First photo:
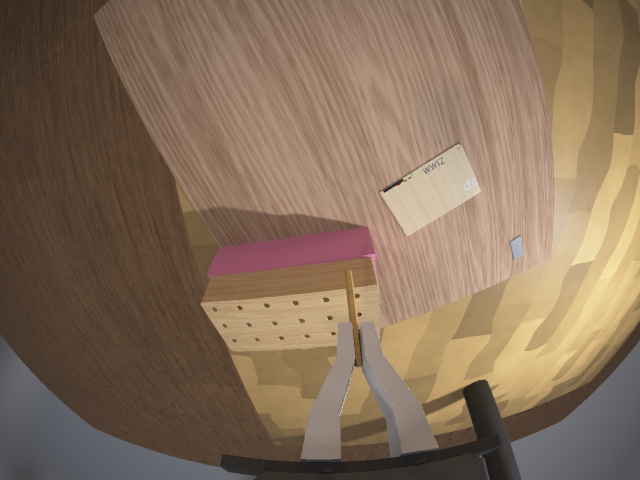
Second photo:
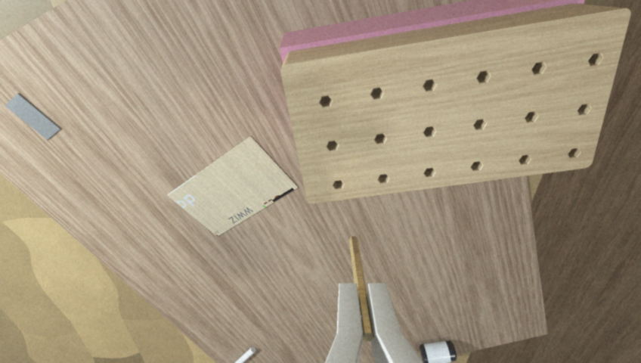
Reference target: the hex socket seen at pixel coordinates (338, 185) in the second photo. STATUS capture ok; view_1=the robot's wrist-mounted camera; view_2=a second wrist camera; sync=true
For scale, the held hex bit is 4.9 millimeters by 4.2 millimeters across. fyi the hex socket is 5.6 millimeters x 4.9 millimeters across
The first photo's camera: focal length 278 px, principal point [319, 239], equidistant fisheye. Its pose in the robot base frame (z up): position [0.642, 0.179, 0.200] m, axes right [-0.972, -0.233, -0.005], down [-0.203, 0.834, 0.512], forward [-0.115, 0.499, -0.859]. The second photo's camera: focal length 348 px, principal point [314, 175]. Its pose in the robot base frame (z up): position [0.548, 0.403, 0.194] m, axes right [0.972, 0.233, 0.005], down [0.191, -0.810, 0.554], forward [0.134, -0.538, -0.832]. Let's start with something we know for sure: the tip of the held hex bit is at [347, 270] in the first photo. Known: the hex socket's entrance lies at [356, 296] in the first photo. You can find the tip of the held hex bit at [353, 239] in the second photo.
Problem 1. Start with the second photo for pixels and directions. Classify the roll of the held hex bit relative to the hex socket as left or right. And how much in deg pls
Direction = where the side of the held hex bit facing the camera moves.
Can't tell exactly from this view: probably between 14 degrees left and 15 degrees right. A closer look or another angle would help.
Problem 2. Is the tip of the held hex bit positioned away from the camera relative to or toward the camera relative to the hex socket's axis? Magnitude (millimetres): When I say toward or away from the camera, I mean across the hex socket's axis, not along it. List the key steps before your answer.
The second photo: leading end at [353, 239], hex socket at [338, 185]
The first photo: leading end at [347, 270], hex socket at [356, 296]
Let g be the gap along the axis, d the offset away from the second photo's camera, and s the offset to the right in the second photo
s ≈ 4.3 mm
In the second photo it looks 29.8 mm out along the axis: 0.52 g + 0.85 d - 0.02 s = 29.8
In the first photo it looks -17.0 mm out along the axis: 0.73 g - 0.68 d - 0.03 s = -17.0
Solving: g = 6.1 mm, d = 31.4 mm
So: Away, 31.4 mm
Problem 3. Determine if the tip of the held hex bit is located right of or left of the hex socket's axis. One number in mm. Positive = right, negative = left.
4.3
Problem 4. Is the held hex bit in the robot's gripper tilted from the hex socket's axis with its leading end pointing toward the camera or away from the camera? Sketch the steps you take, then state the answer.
If it were straight, the held hex bit would be seen about 40° from end-on
It's seen about 33° from end-on
Its back end leans 40 - 33 = 7° toward the camera, so its leading end points away from the camera
So: Away
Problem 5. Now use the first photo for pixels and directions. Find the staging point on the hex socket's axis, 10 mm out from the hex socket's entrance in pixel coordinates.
[357, 306]
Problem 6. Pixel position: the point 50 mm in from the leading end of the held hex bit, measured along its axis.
[355, 340]
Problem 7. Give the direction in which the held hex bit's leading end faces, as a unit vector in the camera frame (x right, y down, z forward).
[-0.02, -0.67, 0.74]
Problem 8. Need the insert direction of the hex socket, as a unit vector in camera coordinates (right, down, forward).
[-0.01, -0.57, 0.82]
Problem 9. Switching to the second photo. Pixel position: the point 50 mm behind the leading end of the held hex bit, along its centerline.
[363, 307]
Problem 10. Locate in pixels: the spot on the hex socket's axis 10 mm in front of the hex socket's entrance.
[339, 195]
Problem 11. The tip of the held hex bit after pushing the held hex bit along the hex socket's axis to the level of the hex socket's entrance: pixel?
[352, 232]
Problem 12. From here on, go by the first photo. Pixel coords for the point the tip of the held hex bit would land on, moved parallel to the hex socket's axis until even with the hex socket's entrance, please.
[347, 264]
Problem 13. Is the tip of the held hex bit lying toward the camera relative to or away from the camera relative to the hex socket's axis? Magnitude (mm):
Toward, 31.4 mm
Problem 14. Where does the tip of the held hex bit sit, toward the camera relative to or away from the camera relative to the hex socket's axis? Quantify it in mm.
Toward, 31.4 mm
